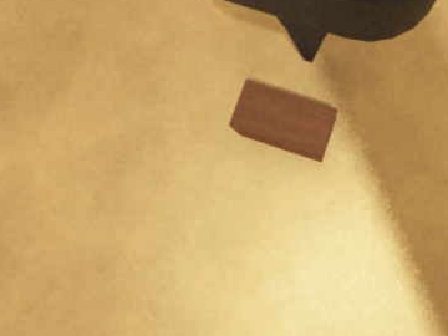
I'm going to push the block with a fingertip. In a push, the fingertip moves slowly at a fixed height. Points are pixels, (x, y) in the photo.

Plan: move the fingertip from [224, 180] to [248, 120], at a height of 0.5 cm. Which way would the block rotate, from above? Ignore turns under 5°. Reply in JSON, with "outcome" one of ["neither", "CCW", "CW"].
{"outcome": "CW"}
